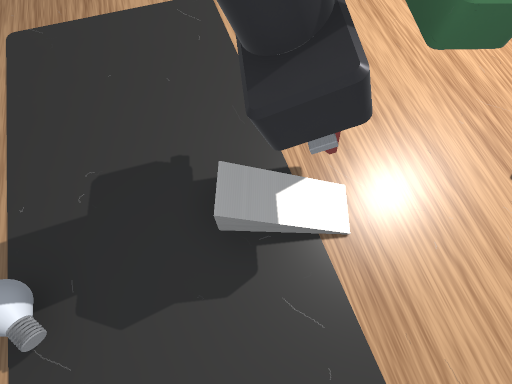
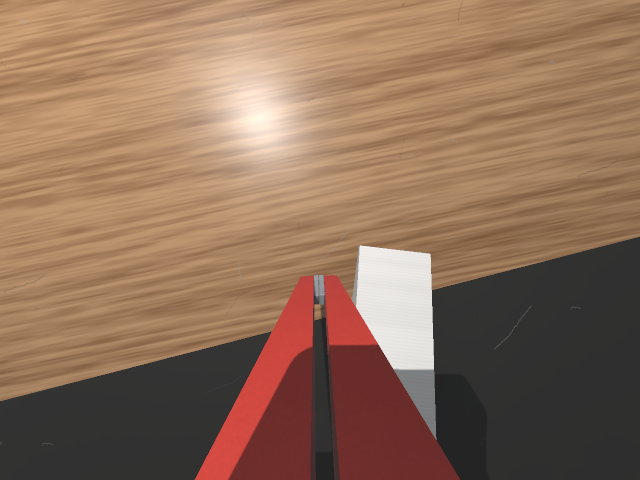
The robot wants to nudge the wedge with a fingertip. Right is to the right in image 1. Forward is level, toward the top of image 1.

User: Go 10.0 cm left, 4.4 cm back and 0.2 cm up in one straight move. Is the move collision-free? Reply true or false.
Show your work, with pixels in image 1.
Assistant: Path of the gripper's tip: (330, 145) to (213, 188)
Height above the table: 3.2 cm to 3.4 cm
After 7.4 cm, a finger hits the wedge at (250, 166).
Answer: false
